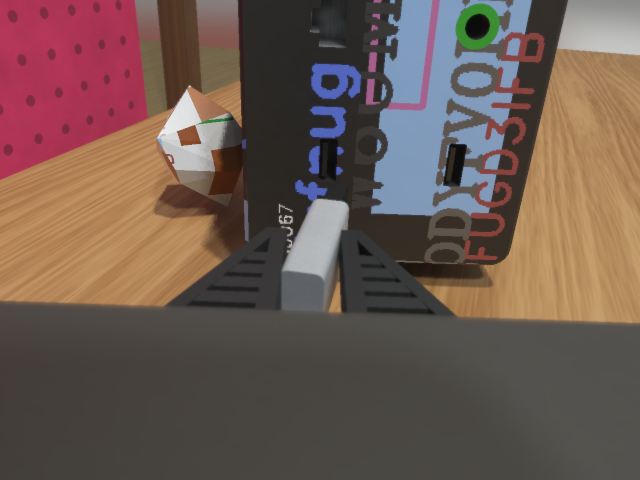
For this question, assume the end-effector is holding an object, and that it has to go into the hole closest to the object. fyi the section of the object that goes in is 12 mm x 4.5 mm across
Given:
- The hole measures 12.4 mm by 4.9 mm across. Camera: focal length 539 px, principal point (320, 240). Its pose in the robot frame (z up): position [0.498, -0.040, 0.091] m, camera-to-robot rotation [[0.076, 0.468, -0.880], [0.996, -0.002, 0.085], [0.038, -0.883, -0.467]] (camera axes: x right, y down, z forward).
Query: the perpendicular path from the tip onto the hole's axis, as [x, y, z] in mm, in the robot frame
[-0.2, -2.5, 4.3]

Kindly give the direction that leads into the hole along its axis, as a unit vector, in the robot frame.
[-1.00, 0.08, 0.00]

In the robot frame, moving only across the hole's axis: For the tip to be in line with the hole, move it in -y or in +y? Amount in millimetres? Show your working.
Move right ≈ -2.1 mm, along [0.08, 0.99, 0.08]
Move away from the camera ≈ -4.5 mm, along [0.01, 0.08, -1.00]
y: -2.1 × 0.99 + -4.5 × 0.08 = -2.4 mm
Answer: -y, 2.4 mm

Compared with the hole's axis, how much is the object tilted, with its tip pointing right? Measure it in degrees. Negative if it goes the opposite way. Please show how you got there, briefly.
Tip at (337, 205)
30 mm back along its center line: (314, 269)
If it were straight, that would be at (341, 267)
The difference has a component of 27.5 px left
At about 5.05 px/mm, that's 27.5 / 5.05 = 5.4 mm
Its tail end leans asin(5.4 / 30) = 10° that way, so its tip points right
Answer: 10

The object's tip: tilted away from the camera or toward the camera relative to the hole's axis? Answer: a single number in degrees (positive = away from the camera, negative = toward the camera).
-1

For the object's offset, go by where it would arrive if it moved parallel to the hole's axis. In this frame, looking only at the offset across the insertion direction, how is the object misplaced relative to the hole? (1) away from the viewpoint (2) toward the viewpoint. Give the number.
1

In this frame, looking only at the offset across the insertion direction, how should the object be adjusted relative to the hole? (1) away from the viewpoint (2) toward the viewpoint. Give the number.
2

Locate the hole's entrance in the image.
(328, 160)

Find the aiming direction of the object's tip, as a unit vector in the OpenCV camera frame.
[0.19, -0.48, 0.86]

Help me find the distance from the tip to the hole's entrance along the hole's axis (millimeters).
20.2 mm

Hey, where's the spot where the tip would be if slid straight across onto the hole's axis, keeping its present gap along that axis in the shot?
(328, 188)

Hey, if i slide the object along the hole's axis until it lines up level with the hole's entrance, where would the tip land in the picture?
(336, 175)
